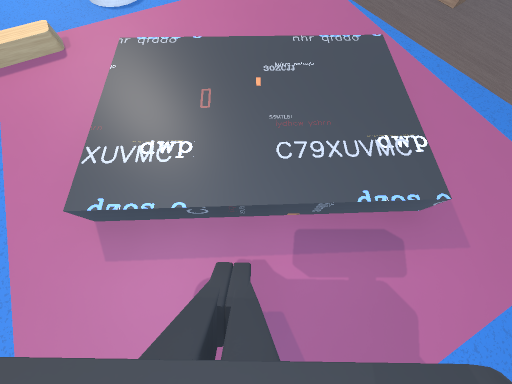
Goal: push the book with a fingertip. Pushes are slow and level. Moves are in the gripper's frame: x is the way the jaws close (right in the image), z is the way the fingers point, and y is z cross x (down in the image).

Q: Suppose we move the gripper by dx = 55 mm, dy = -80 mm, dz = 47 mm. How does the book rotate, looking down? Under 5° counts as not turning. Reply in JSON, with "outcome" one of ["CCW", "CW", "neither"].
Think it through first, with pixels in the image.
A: The push goes from [233, 278] to [323, 130].
In the image, it goes mostly up.
The center of mass is at [256, 116]. Projected to the push's height, it's at [256, 109].
The push's line passes right of the center of mass.
Pushing up, right of the center of mass, turns it counterclockwise.
Answer: {"outcome": "CCW"}

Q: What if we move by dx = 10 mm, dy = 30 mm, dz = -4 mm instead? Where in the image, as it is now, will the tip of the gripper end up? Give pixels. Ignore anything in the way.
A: [252, 338]

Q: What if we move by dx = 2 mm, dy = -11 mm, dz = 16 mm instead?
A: [240, 243]

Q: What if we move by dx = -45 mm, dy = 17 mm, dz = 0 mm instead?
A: [145, 307]

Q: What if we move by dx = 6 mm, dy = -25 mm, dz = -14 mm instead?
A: [244, 241]
